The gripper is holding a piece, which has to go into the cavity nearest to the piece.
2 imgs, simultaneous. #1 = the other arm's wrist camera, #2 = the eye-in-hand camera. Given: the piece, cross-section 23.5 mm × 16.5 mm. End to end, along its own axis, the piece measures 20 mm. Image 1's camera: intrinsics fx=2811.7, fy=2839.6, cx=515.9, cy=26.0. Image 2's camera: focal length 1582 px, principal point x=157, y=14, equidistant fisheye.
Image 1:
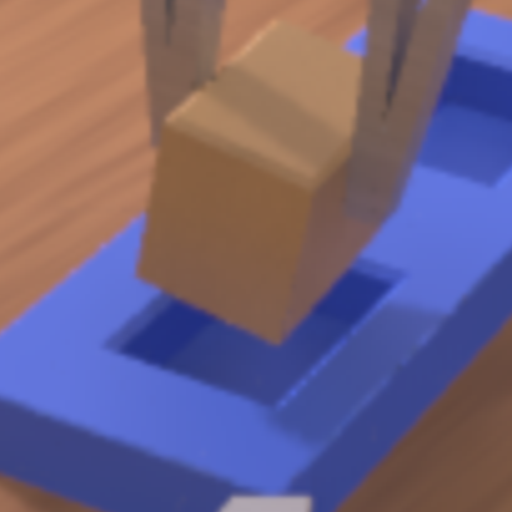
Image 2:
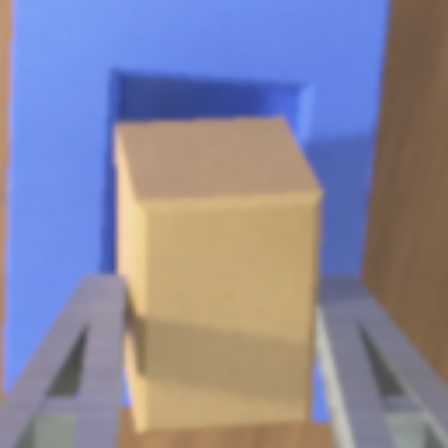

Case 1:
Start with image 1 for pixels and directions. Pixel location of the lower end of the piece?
x=259, y=258
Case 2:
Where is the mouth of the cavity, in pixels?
x=259, y=309
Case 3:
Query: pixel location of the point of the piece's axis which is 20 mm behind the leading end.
x=294, y=98
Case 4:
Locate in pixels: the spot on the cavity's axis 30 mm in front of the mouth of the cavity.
x=262, y=52
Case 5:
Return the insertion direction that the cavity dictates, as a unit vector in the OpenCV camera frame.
[-0.05, 0.88, 0.47]
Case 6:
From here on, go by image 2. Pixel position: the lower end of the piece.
x=198, y=226
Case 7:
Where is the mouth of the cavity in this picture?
x=202, y=201
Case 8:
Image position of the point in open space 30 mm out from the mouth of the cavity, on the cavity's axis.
x=183, y=337
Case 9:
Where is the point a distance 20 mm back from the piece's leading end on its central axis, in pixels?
x=227, y=318
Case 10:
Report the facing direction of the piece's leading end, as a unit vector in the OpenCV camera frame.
[-0.11, -0.29, 0.95]
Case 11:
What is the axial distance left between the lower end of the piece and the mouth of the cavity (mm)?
6.2 mm
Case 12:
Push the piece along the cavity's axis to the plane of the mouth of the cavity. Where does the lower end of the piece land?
x=202, y=202
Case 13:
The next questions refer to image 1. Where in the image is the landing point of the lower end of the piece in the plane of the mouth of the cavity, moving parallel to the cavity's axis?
x=259, y=309
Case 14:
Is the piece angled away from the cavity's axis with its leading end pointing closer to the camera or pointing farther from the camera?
farther
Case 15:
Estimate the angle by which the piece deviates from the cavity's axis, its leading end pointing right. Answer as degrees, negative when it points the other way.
-9
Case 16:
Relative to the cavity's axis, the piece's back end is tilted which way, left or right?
right
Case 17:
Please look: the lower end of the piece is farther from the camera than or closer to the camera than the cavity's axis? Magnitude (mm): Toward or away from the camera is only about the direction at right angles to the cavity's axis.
closer, 0.1 mm
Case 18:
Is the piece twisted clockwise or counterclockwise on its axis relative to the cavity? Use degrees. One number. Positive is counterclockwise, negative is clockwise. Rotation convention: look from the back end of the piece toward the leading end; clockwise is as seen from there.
+3
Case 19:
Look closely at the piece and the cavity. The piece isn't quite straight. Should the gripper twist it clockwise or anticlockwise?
clockwise
